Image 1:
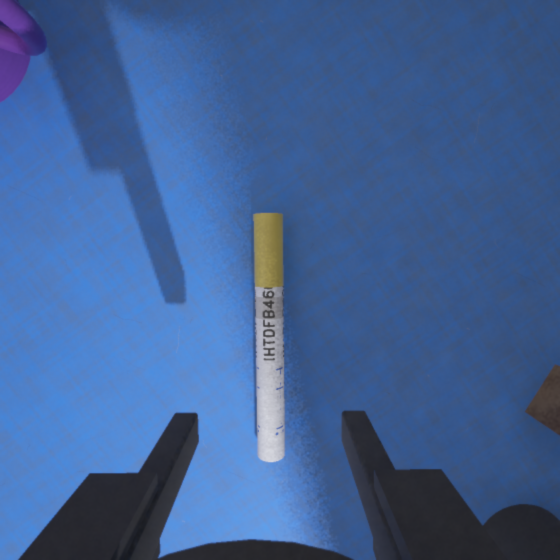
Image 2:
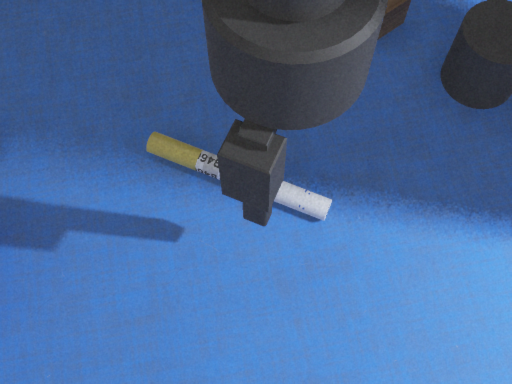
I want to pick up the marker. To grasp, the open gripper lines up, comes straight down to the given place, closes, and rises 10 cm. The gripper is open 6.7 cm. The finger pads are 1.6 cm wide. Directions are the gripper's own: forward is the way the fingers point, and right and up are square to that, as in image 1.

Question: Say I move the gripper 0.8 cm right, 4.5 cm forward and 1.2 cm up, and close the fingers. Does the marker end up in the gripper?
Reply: Yes

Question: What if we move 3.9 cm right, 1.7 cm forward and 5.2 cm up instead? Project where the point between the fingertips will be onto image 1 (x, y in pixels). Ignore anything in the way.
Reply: [346, 309]

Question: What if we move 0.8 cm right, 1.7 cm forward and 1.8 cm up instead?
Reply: [286, 375]

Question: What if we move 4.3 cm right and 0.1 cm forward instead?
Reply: [360, 423]

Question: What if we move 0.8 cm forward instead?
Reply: [270, 416]

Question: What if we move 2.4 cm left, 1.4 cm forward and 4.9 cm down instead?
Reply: [226, 503]

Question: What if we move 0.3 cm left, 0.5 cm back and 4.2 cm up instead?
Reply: [262, 341]

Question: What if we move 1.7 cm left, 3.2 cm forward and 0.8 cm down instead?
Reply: [241, 411]

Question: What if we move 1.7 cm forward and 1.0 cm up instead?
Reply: [270, 391]
